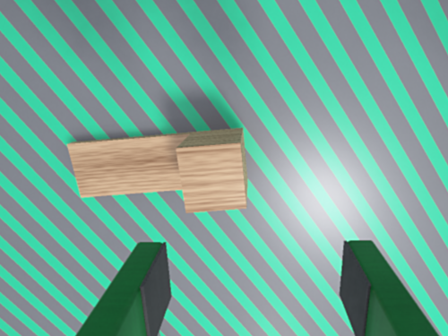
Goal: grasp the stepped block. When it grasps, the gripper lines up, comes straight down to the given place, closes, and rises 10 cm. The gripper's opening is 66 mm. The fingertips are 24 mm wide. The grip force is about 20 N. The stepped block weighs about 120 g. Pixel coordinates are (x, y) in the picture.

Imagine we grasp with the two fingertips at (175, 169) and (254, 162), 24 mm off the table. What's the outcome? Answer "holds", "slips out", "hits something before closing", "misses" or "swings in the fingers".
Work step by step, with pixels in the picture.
Way in: clear.
The fingers overlap it by 44 mm from their tips.
Width at the pads: 44 mm
Once gripped, the pads press on it head-on.
Weight: about 120 g
Center of mass: (193, 166), 20 mm horizontally from the middle of where it's gripped
The pads can hold that.
Answer: holds
